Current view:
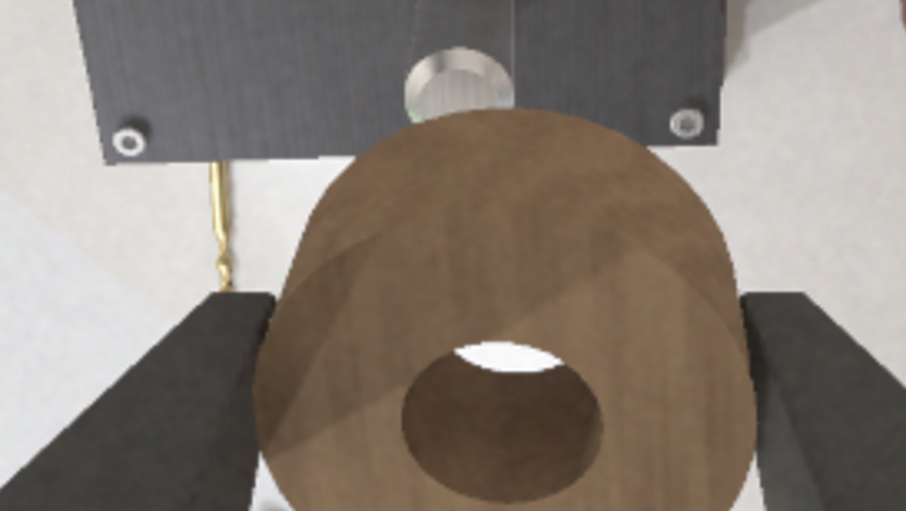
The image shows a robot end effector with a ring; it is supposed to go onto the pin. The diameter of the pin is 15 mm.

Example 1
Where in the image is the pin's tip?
(458, 104)
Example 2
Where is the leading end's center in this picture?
(513, 300)
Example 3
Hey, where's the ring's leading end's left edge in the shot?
(294, 284)
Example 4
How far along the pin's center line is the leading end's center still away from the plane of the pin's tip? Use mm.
41.9 mm
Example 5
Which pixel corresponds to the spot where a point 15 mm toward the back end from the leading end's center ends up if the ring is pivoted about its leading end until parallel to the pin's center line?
(513, 405)
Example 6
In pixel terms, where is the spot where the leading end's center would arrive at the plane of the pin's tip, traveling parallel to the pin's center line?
(513, 95)
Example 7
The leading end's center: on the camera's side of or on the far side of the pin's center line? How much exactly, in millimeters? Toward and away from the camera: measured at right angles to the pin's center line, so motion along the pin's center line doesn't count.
Camera's side, 1.7 mm
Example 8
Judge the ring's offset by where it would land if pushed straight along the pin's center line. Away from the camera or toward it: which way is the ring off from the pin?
toward
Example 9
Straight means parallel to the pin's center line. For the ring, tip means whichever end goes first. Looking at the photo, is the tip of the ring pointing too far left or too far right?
It's pointing too far right.
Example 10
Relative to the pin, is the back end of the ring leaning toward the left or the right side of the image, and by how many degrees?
Toward the left side, 3 degrees
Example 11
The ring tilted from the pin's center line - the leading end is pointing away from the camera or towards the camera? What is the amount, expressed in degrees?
Away, 2 degrees
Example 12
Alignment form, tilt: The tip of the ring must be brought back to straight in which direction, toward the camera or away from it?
The tip must be brought back 2° toward the camera.
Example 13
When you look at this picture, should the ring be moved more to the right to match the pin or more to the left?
left
